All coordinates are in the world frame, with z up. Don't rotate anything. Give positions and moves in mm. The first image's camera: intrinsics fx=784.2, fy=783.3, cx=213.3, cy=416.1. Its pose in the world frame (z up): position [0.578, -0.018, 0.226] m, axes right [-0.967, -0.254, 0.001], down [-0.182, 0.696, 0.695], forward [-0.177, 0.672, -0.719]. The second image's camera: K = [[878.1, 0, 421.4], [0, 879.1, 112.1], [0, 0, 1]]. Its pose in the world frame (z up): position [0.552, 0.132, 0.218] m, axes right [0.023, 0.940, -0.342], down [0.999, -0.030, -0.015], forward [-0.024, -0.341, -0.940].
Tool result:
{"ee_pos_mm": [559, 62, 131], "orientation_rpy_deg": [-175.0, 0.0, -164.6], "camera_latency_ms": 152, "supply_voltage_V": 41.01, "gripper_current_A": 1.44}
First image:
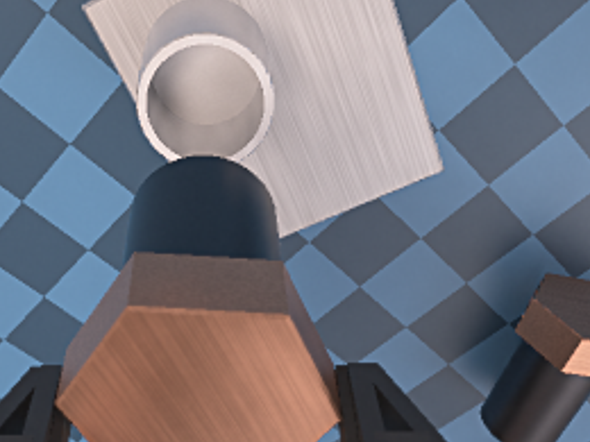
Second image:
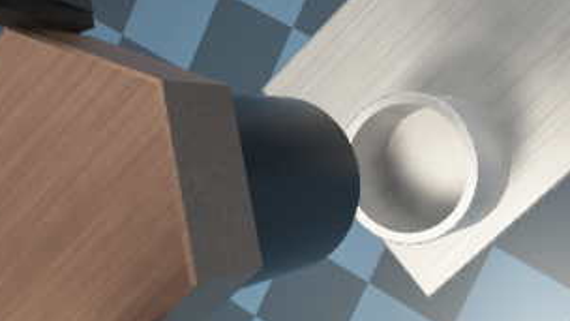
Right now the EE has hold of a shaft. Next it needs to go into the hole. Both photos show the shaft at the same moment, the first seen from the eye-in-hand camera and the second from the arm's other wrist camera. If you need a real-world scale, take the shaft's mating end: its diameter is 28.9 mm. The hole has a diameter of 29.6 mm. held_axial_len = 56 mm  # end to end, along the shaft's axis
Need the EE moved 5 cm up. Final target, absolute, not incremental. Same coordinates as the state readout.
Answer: [559, 62, 181]
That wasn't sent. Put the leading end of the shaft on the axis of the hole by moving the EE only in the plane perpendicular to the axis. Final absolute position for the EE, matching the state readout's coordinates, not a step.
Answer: [559, 62, 131]
